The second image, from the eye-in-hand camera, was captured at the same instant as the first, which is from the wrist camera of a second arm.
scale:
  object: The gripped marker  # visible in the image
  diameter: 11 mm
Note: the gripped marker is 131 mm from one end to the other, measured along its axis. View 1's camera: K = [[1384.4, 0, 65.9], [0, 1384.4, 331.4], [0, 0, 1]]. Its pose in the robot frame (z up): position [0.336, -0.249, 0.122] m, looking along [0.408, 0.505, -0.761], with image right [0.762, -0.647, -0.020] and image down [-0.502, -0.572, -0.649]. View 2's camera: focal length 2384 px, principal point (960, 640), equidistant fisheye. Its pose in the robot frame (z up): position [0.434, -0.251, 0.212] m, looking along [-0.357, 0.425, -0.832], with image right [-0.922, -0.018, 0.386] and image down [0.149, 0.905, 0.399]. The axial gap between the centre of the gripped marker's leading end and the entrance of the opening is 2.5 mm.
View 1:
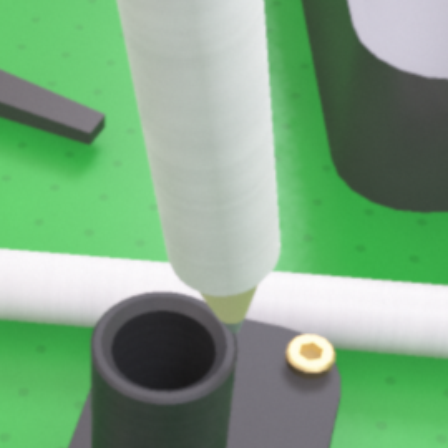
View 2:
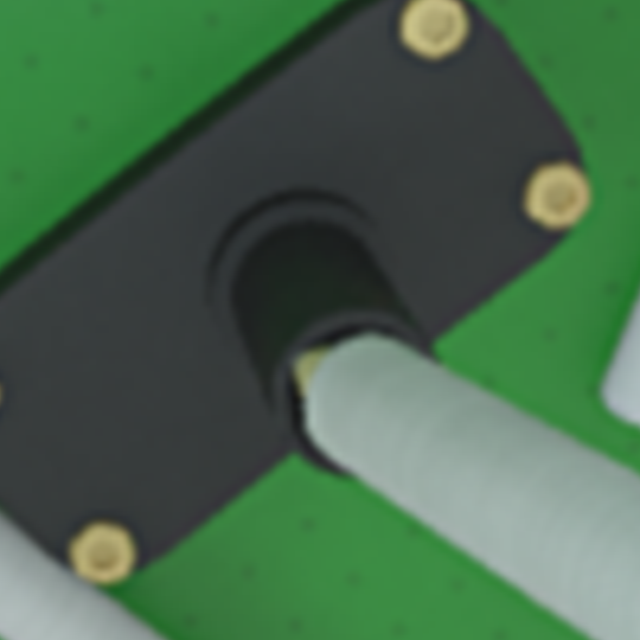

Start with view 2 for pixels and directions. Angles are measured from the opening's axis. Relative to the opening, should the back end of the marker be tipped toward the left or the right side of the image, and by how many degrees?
Toward the left side, 13 degrees
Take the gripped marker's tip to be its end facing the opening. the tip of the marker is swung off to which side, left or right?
left
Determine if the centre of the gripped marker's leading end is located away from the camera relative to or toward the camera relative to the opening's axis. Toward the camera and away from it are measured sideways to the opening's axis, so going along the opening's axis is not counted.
toward
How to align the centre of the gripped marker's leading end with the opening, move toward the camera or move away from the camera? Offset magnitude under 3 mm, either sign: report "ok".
away
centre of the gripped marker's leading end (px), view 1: (234, 329)
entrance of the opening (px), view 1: (163, 343)
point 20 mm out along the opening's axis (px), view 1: (170, 212)
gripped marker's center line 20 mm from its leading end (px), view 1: (220, 225)
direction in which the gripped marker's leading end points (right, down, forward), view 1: [0.17, 0.49, 0.85]
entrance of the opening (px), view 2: (358, 395)
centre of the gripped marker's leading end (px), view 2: (298, 358)
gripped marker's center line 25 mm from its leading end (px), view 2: (409, 427)
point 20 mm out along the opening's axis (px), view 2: (397, 469)
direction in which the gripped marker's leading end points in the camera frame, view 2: [-0.59, -0.32, 0.74]
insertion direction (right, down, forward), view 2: [-0.39, -0.40, 0.83]
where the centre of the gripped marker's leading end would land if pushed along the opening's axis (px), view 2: (294, 350)
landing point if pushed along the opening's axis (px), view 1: (232, 344)
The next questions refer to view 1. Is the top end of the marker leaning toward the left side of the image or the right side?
Left side
